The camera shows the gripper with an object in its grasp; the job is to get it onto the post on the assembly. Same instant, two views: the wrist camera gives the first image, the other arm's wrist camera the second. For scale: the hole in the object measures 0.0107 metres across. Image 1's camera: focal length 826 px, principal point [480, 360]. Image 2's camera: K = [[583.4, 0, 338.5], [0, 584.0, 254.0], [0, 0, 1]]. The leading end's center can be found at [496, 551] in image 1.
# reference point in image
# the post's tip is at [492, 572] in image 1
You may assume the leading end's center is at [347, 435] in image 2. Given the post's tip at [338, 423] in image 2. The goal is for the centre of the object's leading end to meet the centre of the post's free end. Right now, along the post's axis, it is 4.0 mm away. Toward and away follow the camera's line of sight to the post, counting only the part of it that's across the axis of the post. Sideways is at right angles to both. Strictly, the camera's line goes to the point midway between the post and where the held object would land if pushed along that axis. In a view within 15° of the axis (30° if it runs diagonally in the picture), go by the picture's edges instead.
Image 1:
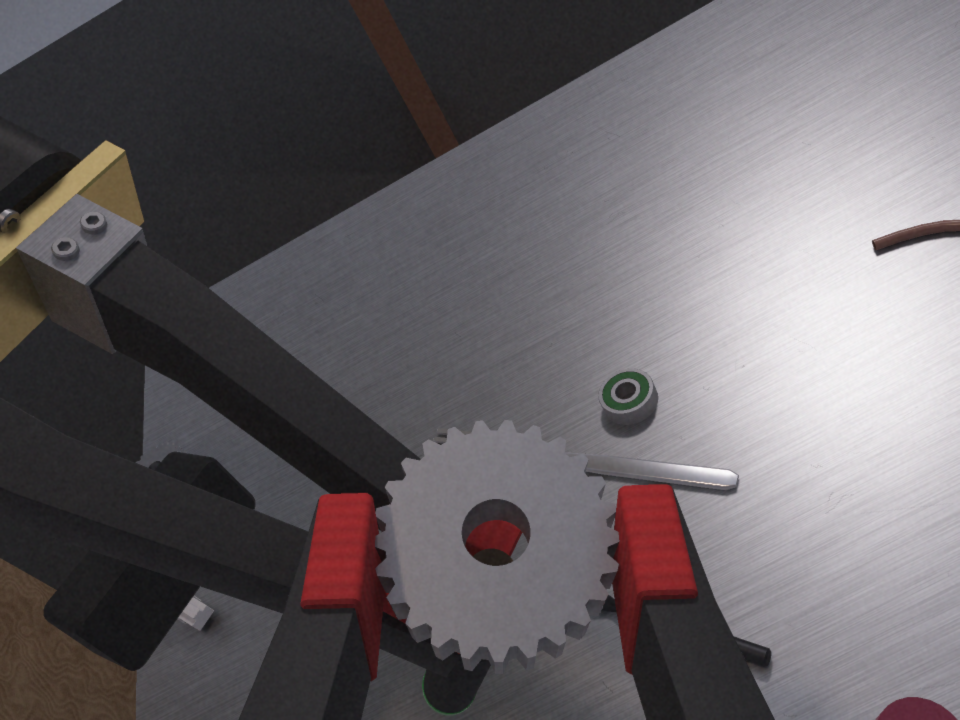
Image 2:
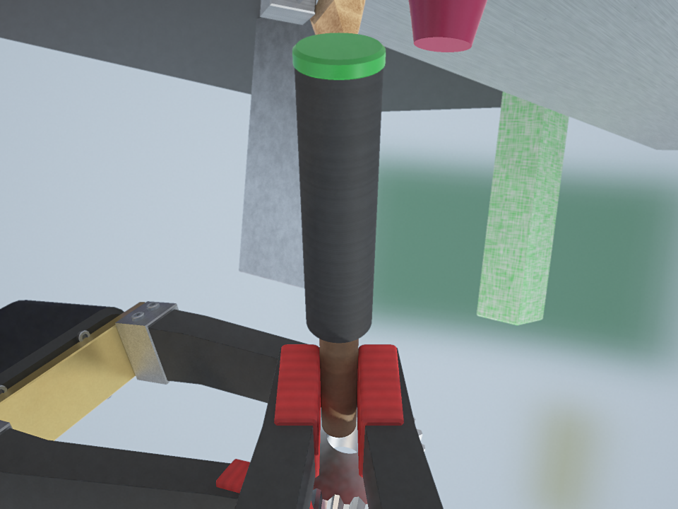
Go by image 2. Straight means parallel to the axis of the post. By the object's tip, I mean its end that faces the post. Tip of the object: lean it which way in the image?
Left

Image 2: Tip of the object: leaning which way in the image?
Right
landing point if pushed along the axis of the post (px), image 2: [348, 425]
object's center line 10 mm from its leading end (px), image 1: [496, 532]
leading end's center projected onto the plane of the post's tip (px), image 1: [493, 559]
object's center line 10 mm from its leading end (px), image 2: [343, 462]
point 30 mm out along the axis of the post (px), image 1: [519, 502]

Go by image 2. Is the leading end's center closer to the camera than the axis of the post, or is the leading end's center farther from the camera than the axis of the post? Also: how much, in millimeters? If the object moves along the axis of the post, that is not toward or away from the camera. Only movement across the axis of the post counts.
closer, 0.8 mm

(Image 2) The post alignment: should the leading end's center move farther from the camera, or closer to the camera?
farther
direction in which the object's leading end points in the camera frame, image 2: [0.11, -0.85, -0.51]
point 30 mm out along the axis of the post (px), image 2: [338, 491]

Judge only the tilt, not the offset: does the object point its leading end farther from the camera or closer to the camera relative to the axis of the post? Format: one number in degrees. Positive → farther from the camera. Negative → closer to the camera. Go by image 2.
6

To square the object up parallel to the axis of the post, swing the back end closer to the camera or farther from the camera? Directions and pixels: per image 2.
farther

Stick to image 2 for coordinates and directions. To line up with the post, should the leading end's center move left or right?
left

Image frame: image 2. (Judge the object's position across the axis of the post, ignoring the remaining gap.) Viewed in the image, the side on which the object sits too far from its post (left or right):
Right

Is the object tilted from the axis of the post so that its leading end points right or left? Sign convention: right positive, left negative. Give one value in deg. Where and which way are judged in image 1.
6
